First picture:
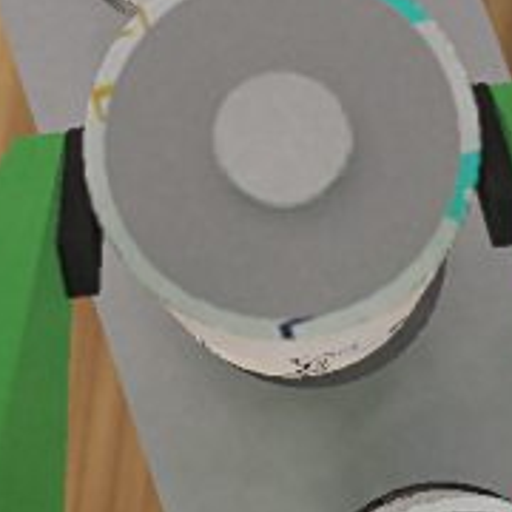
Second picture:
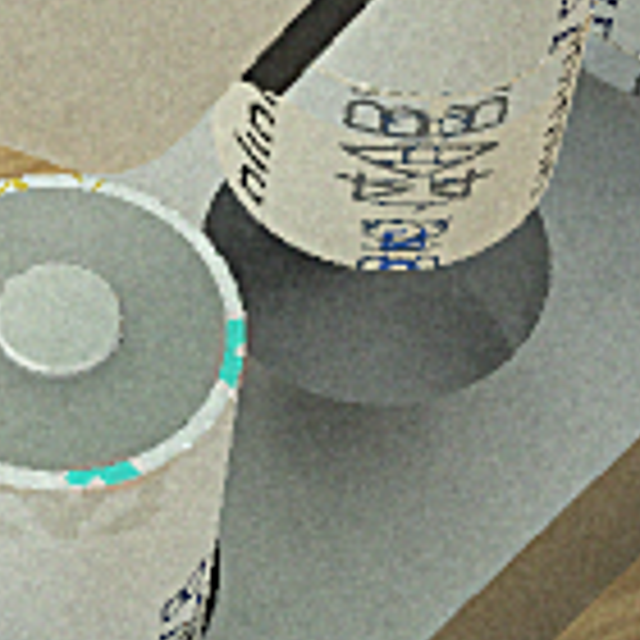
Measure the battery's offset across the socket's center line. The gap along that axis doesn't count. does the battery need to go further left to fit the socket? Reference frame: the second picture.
no
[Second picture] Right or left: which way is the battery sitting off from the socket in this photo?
left
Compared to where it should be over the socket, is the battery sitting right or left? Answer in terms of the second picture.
left
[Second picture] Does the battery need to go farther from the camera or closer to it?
Closer to the camera, by 1 mm.
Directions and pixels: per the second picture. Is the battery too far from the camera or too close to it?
Too far from the camera, by 1 mm.
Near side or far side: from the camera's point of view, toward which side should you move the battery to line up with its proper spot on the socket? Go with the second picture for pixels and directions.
Near side
